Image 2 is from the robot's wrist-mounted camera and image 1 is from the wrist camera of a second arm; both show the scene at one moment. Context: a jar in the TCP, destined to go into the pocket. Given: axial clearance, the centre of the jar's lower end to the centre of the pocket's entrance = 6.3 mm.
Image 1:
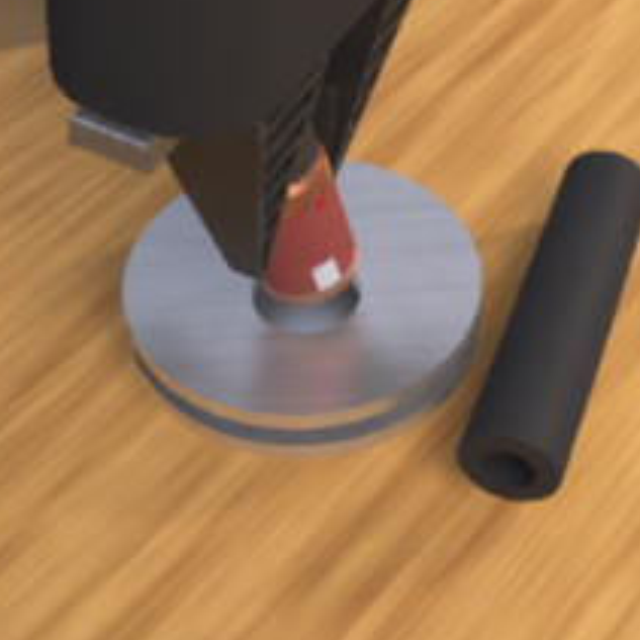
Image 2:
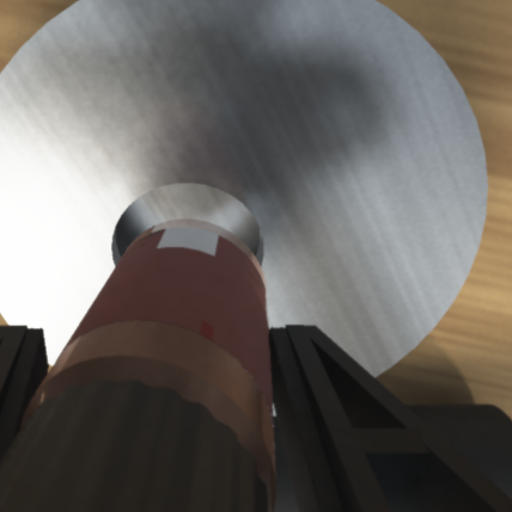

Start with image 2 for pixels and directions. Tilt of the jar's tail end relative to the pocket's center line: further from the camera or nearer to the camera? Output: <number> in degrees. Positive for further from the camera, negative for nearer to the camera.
-9
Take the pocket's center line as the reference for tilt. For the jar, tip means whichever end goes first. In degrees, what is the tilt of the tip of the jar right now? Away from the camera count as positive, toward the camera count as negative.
+9°
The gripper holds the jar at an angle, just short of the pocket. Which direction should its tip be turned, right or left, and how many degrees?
Left, 7 degrees
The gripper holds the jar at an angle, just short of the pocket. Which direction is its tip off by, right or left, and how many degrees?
Right, 7 degrees
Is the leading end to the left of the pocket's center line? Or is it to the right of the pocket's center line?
right
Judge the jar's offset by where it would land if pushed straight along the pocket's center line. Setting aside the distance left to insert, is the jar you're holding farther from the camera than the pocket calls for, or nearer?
Farther
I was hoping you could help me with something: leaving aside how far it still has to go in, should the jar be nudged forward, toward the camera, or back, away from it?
forward
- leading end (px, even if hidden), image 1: [312, 272]
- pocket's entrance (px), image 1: [306, 292]
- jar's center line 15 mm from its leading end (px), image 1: [295, 226]
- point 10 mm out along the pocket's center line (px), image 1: [304, 260]
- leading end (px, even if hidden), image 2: [191, 283]
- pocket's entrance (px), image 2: [186, 251]
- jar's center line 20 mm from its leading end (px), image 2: [169, 367]
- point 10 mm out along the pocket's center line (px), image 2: [186, 290]
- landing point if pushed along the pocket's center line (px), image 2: [191, 259]
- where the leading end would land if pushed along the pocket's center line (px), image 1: [313, 291]
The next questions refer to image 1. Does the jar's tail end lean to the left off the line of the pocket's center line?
yes
